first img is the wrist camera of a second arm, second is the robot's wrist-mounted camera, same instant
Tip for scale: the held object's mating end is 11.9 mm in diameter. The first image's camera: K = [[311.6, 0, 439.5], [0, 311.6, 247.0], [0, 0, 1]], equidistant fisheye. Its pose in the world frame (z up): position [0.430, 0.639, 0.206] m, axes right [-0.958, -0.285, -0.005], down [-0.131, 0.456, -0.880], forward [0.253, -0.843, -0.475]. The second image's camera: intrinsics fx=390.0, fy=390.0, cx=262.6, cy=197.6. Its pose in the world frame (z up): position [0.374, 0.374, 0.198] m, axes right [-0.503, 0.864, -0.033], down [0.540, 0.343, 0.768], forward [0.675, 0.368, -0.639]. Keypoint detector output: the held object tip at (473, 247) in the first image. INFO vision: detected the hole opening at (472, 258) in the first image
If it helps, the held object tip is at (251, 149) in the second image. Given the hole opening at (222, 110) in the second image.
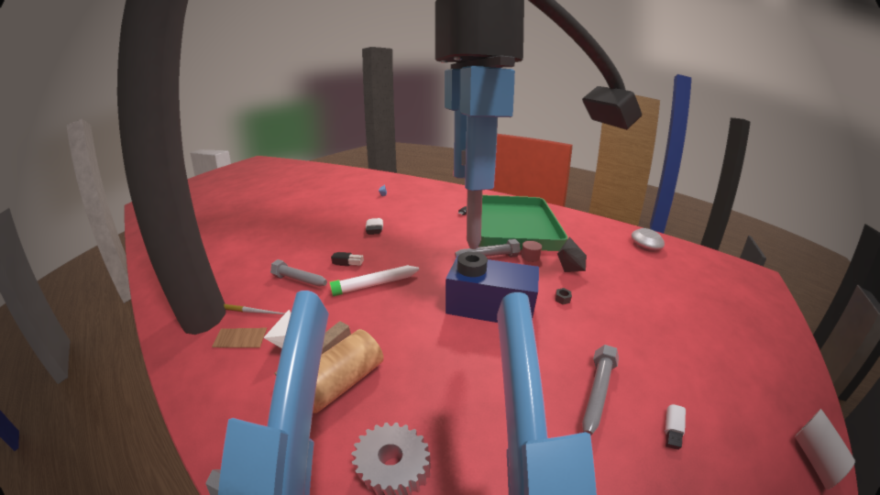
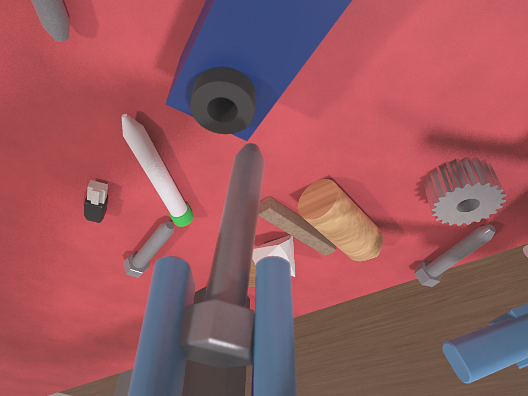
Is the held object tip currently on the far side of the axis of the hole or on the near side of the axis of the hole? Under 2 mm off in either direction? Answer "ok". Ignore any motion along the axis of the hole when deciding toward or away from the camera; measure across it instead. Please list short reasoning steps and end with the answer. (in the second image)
The second image: tip at (251, 149), hole at (222, 110)
The first image: tip at (473, 247), hole at (472, 258)
Let g be the gap along the axis, d the offset away from the second image's camera, and s the offset to the right in the second image
s ≈ 13.3 mm
In the second image it looks 12.6 mm out along the axis: 0.62 g + 0.78 d - 0.05 s = 12.6
In the first image it looks 8.9 mm out along the axis: 0.86 g - 0.11 d - 0.49 s = 8.9
Solving: g = 18.2 mm, d = 2.5 mm
=> Far side
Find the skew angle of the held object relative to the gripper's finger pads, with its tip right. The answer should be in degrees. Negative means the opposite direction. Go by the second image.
6
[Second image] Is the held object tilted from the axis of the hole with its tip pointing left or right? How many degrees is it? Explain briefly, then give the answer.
Tip at (251, 149)
50 mm back along its center line: (232, 261)
If it were straight, that would be at (243, 262)
The difference has a component of 10.9 px left
At about 3.27 px/mm, that's 10.9 / 3.27 = 3.3 mm
Its tail end leans asin(3.3 / 50) = 4° that way, so its tip points right
=> 4° right
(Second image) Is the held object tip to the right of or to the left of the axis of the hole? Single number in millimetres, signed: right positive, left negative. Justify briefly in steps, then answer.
Tip at (251, 149), hole at (222, 110)
Gap along the axis ≈ 18.2 mm
Pushed straight in, it lands at (253, 119)
Its miss has a component of 32.2 px right
Scale that way ≈ 2.43 px/mm
Offset = 32.2 / 2.43 = 13.3 mm
=> 13.3
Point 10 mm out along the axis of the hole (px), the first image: (473, 248)
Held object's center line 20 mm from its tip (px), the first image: (474, 224)
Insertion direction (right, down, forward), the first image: [0.01, 0.88, 0.47]
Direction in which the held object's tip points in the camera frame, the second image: [0.10, -0.76, 0.64]
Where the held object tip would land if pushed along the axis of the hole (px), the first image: (472, 266)
